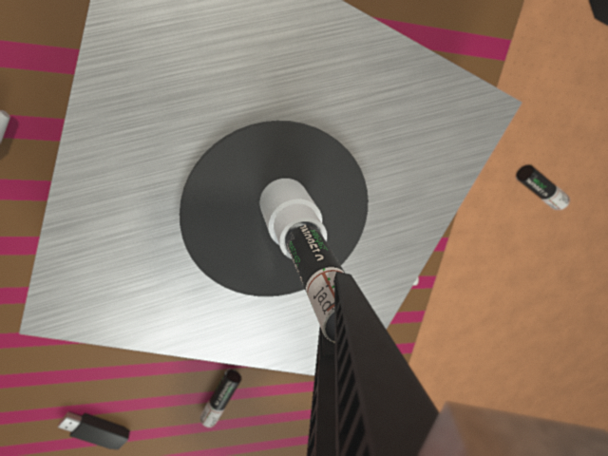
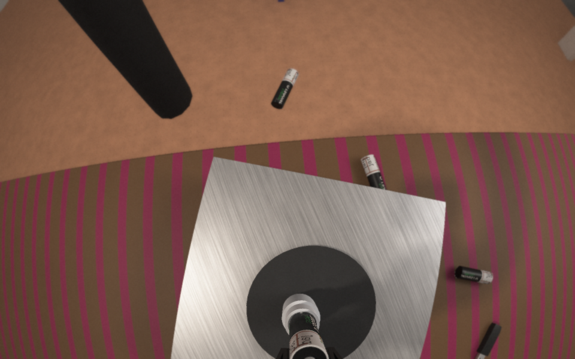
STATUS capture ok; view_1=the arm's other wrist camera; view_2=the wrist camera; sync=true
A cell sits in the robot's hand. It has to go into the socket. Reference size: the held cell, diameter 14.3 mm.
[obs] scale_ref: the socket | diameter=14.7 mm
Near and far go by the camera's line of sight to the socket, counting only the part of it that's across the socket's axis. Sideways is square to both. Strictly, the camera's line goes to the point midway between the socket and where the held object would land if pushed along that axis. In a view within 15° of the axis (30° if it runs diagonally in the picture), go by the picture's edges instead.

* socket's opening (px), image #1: (303,239)
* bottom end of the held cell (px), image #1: (304,240)
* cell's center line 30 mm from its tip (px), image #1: (326,284)
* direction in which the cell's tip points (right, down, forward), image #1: [-0.24, -0.44, 0.86]
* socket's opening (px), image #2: (302,324)
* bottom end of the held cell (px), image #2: (302,325)
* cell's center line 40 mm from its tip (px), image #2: (307,352)
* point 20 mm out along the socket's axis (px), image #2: (304,335)
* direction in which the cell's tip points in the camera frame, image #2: [0.00, 0.26, 0.97]
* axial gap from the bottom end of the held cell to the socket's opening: 1 mm
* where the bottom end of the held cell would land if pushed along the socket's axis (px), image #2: (302,324)
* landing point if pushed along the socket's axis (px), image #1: (303,239)
